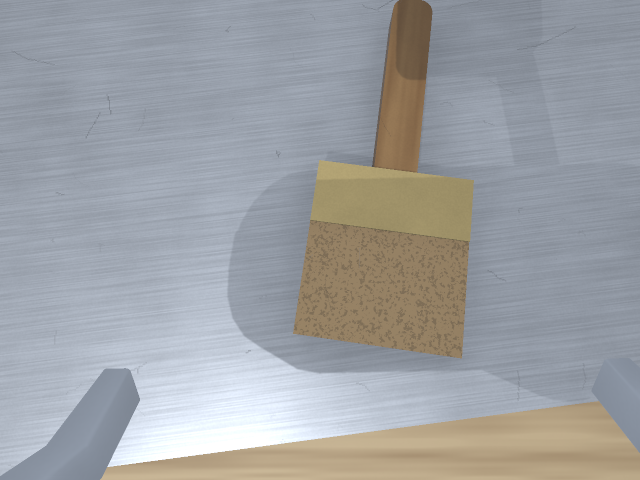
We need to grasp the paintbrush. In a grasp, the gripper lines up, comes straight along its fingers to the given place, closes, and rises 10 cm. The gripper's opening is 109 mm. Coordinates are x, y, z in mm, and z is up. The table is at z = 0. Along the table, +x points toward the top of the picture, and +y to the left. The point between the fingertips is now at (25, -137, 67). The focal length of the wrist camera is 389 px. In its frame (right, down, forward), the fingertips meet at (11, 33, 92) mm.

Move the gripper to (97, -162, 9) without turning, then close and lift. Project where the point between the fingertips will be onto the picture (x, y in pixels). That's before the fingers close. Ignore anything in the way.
(405, 180)

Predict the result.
It's held firmly, and lifts cleanly.
